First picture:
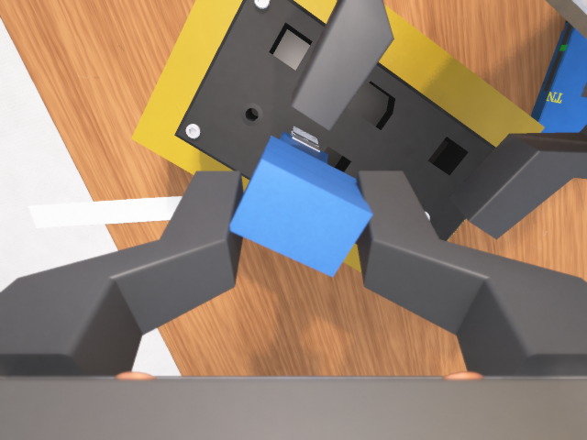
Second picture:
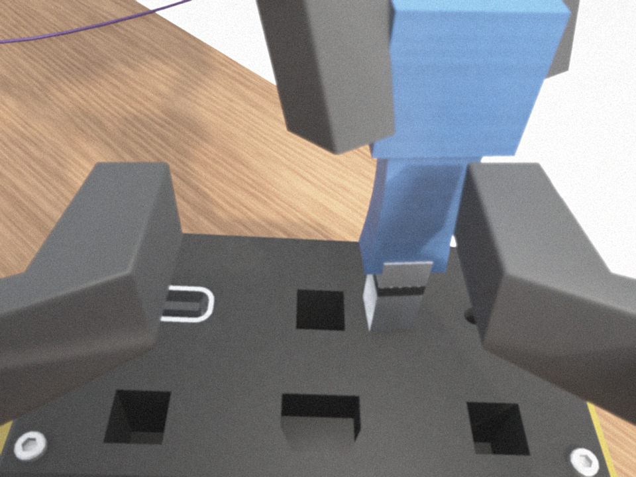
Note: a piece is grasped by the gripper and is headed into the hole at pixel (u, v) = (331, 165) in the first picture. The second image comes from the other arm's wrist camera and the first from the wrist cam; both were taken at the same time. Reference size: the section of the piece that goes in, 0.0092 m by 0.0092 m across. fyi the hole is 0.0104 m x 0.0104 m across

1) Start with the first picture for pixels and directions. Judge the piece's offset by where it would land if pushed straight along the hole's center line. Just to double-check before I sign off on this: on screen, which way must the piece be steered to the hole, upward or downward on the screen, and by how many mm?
Downward, 8 mm
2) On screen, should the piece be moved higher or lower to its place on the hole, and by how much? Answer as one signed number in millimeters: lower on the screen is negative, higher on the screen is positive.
-8 mm
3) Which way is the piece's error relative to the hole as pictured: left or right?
Left
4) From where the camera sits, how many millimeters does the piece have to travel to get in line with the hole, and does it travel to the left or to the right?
12 mm, to the right
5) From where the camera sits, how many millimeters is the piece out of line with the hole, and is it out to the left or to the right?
12 mm, to the left
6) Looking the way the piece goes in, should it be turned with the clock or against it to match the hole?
With it
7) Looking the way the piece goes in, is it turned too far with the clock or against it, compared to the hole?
Against it
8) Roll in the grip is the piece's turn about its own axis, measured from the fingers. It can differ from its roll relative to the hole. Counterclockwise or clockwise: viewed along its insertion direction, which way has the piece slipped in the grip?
It has slipped clockwise in the grip.
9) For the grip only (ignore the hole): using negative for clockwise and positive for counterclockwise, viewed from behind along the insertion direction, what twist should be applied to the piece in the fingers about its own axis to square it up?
27°
